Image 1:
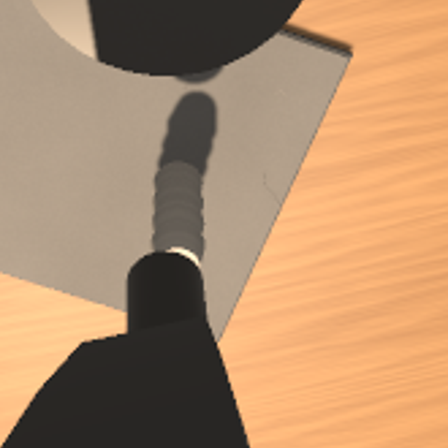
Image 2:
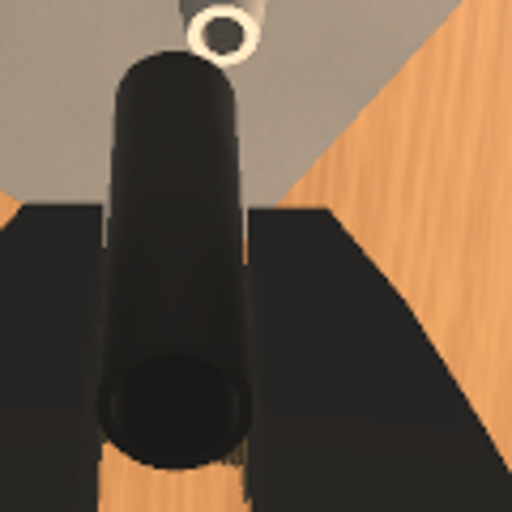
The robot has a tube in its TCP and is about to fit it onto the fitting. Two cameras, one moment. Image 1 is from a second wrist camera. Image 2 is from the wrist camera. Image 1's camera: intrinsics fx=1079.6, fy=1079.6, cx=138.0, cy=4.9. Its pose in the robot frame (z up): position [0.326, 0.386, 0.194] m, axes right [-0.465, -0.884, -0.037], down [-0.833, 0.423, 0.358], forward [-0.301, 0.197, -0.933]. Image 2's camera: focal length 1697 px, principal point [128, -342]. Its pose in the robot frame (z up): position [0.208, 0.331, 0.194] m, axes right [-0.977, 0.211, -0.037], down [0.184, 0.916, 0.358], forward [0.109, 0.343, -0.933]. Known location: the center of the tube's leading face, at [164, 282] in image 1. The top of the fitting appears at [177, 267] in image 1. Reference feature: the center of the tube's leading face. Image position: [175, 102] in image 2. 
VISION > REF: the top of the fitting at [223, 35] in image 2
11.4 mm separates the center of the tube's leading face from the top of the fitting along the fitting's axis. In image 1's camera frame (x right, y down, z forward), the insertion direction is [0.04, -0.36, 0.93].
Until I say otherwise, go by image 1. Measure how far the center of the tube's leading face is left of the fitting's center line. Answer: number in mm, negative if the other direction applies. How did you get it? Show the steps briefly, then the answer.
Leading end at [164, 282], fitting at [177, 267]
Gap along the axis ≈ 11.4 mm
Pushed straight on, it lands at [165, 243]
Its miss has a component of 12.4 px left
Scale that way ≈ 5.66 px/mm
Offset = 12.4 / 5.66 = 2.2 mm
=> 2.2
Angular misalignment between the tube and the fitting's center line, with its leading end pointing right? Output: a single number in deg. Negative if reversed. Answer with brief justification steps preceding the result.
Leading end at [164, 282]
10 mm back along its center line: [166, 320]
If it were straight, that would be at [163, 320]
The difference has a component of 3.1 px right
At about 6.35 px/mm, that's 3.1 / 6.35 = 0.5 mm
Its back end leans asin(0.5 / 10) = 3° that way, so its leading end points left
=> -3
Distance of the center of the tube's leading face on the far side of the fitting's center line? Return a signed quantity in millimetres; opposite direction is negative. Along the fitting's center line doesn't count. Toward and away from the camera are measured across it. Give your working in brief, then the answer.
Image 1: leading end at [164, 282], fitting at [177, 267]
Image 2: leading end at [175, 102], fitting at [223, 35]
Let g be the gap along the axis, d the offset away from image 1's camera, and s the offset to the right in image 1
s ≈ -2.2 mm
In image 1 it looks 2.5 mm out along the axis: 0.57 g + 0.82 d + 0.01 s = 2.5
In image 2 it looks -5.3 mm across the axis (right is positive): 0.95 d + 0.31 s = -5.3
Solving: g = 11.4 mm, d = -4.9 mm
=> -4.9
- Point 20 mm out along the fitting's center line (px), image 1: [177, 340]
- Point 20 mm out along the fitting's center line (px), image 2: [226, 147]
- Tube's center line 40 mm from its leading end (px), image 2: [175, 370]
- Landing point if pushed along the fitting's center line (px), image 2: [176, 40]
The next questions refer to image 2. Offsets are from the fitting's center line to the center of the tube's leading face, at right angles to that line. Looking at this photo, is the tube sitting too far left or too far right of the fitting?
It's sitting too far left.
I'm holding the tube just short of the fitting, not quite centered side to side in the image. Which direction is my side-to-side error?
Leftward.
